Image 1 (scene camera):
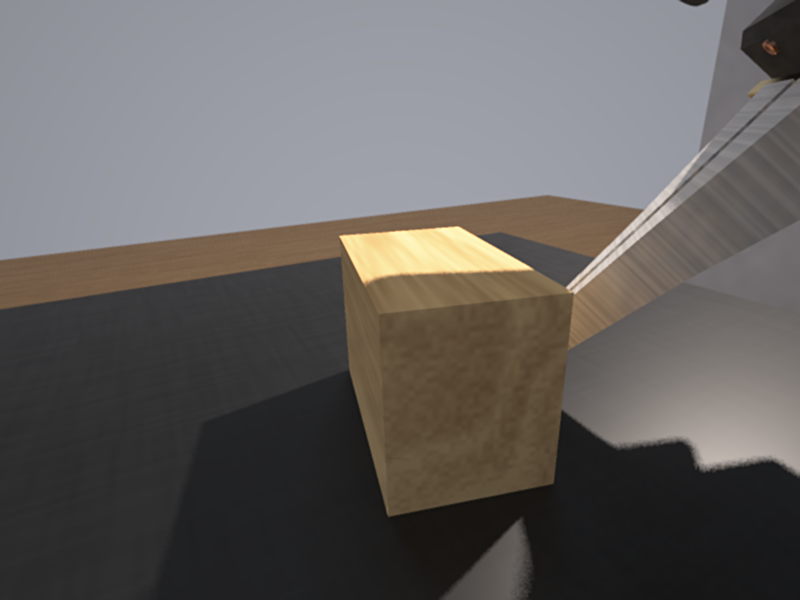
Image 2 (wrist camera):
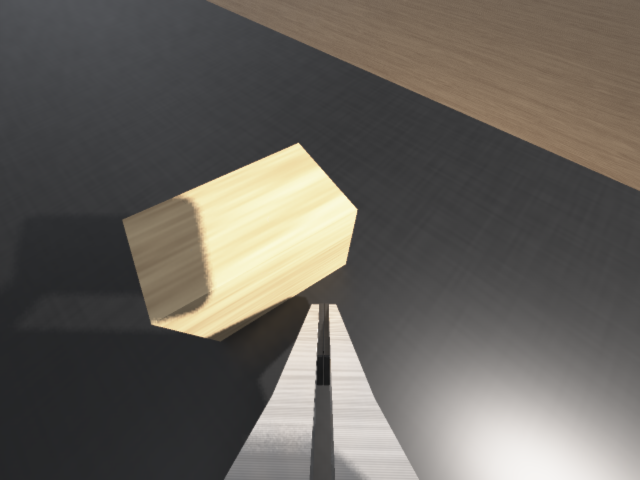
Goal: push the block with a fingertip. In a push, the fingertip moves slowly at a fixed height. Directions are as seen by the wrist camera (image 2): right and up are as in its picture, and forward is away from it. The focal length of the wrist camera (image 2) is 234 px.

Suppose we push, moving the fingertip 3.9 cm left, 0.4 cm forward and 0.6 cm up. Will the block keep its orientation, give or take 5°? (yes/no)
no
